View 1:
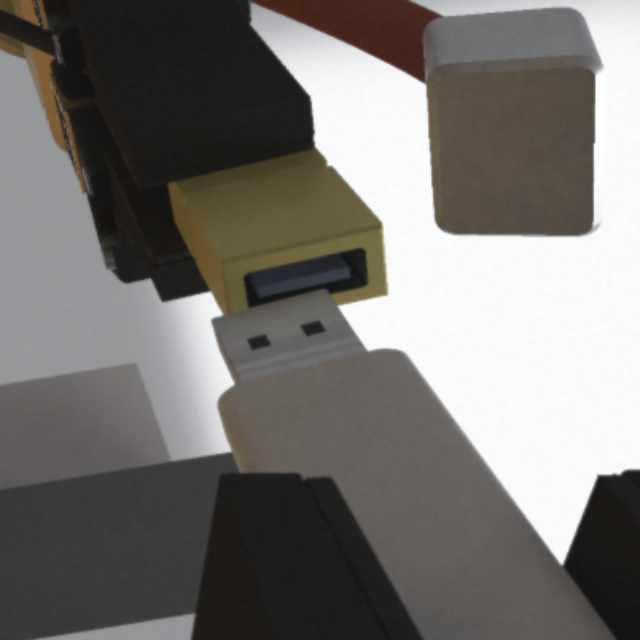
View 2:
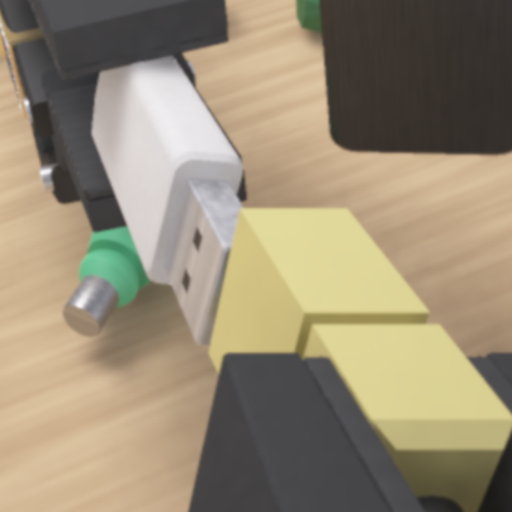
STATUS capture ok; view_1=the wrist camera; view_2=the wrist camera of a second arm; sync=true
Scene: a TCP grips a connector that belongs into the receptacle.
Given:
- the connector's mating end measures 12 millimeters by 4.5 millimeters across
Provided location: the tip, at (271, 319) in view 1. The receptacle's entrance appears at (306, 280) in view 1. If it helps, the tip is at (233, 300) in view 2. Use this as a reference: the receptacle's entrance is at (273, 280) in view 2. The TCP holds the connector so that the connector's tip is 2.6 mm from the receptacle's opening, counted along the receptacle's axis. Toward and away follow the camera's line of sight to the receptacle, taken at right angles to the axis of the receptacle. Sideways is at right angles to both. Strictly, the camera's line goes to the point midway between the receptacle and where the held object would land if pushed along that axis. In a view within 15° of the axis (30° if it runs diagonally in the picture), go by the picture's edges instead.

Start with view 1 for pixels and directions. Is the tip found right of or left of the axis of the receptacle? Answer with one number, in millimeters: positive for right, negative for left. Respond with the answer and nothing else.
-5
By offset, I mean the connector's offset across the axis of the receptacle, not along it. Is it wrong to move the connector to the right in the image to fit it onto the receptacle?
No
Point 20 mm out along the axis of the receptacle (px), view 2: (197, 157)
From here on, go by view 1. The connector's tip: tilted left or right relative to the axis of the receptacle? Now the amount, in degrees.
1° right
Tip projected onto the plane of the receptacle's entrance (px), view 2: (243, 320)
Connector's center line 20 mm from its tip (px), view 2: (173, 182)
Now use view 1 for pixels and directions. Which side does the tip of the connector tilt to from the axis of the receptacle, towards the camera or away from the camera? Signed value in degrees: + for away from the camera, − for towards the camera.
3
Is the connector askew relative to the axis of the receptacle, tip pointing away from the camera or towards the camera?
Away
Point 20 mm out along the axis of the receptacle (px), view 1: (396, 413)
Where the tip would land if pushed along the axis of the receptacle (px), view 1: (262, 303)
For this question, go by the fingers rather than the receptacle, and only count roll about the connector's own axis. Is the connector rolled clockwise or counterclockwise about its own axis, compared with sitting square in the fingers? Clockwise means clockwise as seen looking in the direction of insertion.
Counterclockwise
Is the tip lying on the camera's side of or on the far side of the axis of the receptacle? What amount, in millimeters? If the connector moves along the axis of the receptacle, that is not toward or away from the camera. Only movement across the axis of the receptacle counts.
0 mm
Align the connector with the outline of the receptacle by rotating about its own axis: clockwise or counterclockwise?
Clockwise
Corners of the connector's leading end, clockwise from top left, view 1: (209, 317), (325, 286), (333, 321), (218, 350)
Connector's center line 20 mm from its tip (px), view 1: (348, 457)
